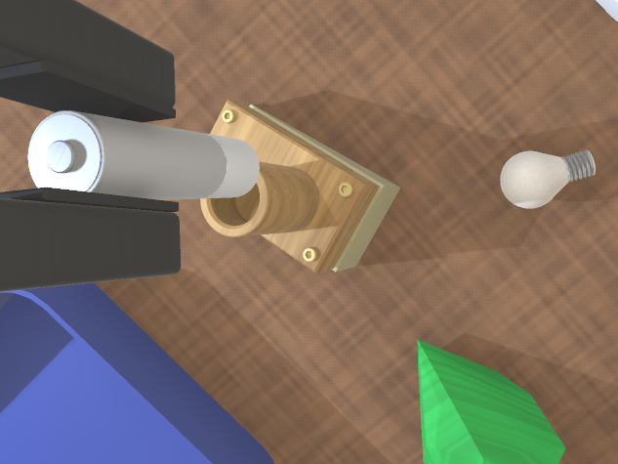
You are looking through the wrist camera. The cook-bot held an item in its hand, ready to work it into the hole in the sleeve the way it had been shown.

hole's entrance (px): (233, 197)
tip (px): (233, 168)
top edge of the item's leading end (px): (235, 138)
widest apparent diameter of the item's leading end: 59 px
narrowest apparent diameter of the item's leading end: 53 px
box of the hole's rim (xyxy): [208, 169, 258, 225]
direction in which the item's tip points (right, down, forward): [0.24, -0.02, 0.97]
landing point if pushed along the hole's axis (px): (251, 170)
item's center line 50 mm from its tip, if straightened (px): (106, 151)

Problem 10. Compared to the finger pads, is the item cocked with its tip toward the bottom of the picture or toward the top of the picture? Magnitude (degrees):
up, 5°

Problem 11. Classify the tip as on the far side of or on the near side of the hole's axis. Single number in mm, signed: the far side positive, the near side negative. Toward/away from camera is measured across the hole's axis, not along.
-6

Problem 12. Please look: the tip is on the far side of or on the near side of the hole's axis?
near side

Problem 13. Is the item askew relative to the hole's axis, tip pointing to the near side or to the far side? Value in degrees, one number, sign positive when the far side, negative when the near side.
4

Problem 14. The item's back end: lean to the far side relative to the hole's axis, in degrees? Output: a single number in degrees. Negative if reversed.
-4

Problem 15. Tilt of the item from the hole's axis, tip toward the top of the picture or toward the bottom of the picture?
up

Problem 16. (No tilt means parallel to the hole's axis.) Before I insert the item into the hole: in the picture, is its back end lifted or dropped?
Dropped
